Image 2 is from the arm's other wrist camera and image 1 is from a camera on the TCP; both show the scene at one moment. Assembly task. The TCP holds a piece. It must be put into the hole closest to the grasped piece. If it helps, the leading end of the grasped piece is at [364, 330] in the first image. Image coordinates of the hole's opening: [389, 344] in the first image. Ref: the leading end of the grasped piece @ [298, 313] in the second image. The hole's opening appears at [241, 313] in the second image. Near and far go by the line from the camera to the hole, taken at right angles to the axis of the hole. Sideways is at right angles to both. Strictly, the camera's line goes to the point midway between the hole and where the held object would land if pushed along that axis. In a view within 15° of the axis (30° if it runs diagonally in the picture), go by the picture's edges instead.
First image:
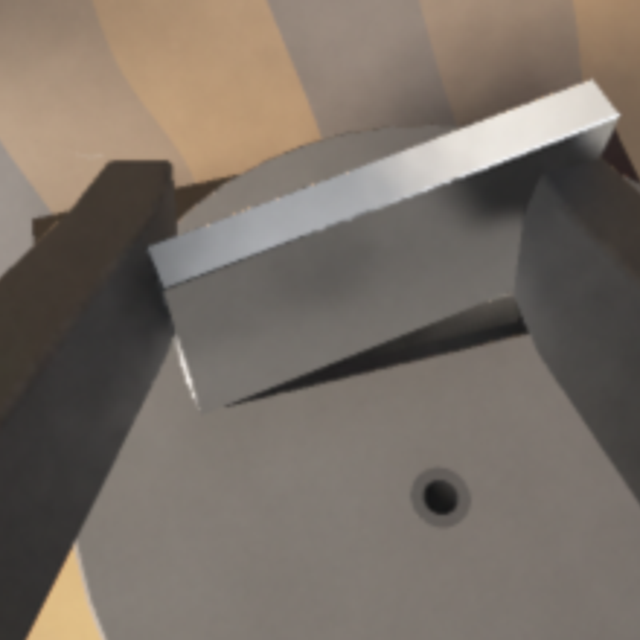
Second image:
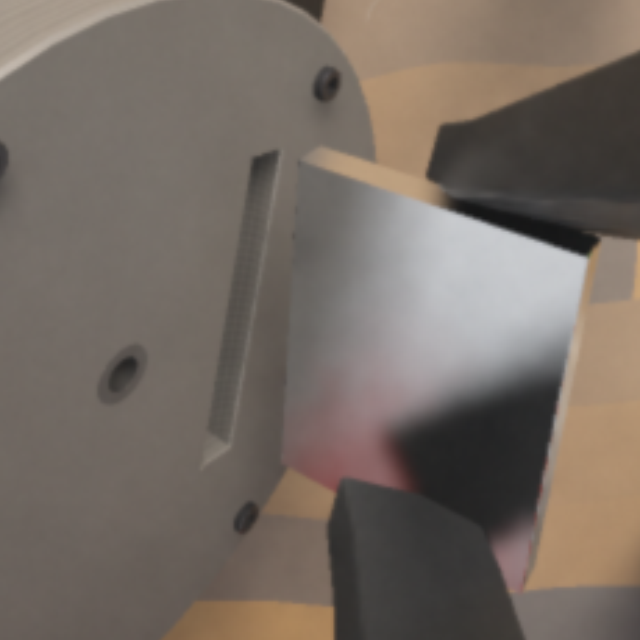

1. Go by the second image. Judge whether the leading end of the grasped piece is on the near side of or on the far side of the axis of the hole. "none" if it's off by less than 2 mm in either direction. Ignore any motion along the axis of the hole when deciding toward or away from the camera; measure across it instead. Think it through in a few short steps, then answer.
The second image: leading end at [298, 313], hole at [241, 313]
The first image: leading end at [364, 330], hole at [389, 344]
Let g be the gap along the axis, d the offset away from the second image's camera, and s the offset downward in the second image
s ≈ -5.0 mm
In the second image it looks 8.6 mm out along the axis: 0.87 g + 0.5 d + 0.01 s = 8.6
In the first image it looks 0.3 mm out along the axis: 0.38 g + 0.92 d + 0.08 s = 0.3
Solving: g = 12.5 mm, d = -4.4 mm
=> near side

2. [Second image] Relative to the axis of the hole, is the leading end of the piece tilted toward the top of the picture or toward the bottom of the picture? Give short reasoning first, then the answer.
Leading end at [298, 313]
30 mm back along its center line: [460, 385]
If it were straight, that would be at [452, 399]
The difference has a component of 17.1 px toward the top of the picture
At about 6.68 px/mm, that's 17.1 / 6.68 = 2.6 mm
Its rear end leans asin(2.6 / 30) = 5° that way, so its leading end points toward the bottom of the picture
=> down

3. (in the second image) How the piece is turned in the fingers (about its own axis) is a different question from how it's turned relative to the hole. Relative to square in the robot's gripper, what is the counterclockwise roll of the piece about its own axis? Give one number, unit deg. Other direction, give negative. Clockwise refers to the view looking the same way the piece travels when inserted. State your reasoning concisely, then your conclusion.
Across its leading end, its midline runs from [290, 452] to [308, 152]
Square in the fingers, that would run from [251, 483] to [346, 141]
So it's rolled about 23° counterclockwise
=> 23

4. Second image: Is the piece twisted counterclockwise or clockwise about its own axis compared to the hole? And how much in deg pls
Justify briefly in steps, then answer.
Across its leading end, its midline runs from [290, 452] to [308, 152]
Matched to the hole, that would run from [277, 464] to [322, 145]
So it's rolled about 8° counterclockwise
=> 8° counterclockwise

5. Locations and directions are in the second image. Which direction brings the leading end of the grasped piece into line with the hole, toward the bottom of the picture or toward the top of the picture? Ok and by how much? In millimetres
5.0 mm down
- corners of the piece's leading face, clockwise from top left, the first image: [187, 382], [518, 250], [537, 281], [201, 416]
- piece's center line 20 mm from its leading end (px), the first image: [372, 275]
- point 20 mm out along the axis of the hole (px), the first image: [408, 301]
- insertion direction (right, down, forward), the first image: [0.00, 0.39, 0.92]
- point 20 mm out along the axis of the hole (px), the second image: [329, 365]
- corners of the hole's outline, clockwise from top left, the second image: [253, 159], [282, 150], [230, 446], [202, 465]
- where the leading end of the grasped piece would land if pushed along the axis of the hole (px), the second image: [244, 282]
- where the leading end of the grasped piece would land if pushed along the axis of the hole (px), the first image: [355, 355]
